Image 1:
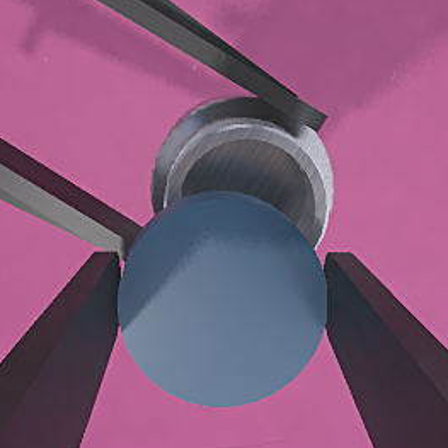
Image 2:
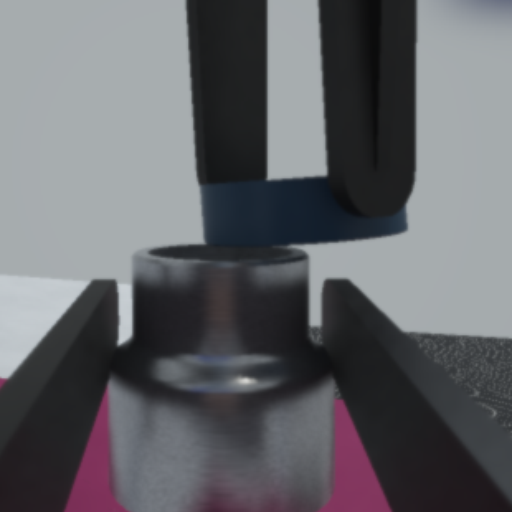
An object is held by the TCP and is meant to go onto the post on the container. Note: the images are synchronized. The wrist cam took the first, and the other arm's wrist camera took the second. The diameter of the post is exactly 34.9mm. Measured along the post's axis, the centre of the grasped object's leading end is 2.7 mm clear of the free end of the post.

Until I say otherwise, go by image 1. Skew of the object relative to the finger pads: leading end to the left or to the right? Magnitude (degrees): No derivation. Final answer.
3° left
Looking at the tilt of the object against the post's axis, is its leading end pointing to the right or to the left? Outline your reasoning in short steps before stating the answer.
Leading end at (219, 287)
10 mm back along its center line: (222, 301)
If it were straight, that would be at (220, 303)
The difference has a component of 2.8 px to the right
At about 5.15 px/mm, that's 2.8 / 5.15 = 0.5 mm
Its rear end leans asin(0.5 / 10) = 3° that way, so its leading end points to the left
=> Left
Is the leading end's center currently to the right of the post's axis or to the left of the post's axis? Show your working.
Leading end at (219, 287), post at (246, 207)
Gap along the axis ≈ 2.7 mm
Pushed straight on, it lands at (219, 283)
Its miss has a component of 27.0 px to the left
Scale that way ≈ 4.75 px/mm
Offset = 27.0 / 4.75 = 5.7 mm
=> Left
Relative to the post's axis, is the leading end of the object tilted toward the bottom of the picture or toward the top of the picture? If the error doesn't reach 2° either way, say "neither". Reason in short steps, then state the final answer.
Leading end at (219, 287)
10 mm back along its center line: (222, 301)
If it were straight, that would be at (220, 303)
The difference has a component of 2.4 px toward the top of the picture
At about 5.01 px/mm, that's 2.4 / 5.01 = 0.5 mm
Its rear end leans asin(0.5 / 10) = 3° that way, so its leading end points toward the bottom of the picture
=> Down
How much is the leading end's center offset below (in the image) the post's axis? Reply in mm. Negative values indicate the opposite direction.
+16.4
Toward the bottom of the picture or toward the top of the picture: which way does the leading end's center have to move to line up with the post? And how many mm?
16.4 mm up
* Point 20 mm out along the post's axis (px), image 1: (252, 229)
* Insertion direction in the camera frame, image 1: [0.01, -0.10, 1.00]
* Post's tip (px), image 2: (220, 251)
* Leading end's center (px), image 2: (304, 235)
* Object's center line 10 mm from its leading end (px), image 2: (300, 186)
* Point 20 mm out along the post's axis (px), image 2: (219, 150)
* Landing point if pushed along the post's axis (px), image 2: (304, 249)
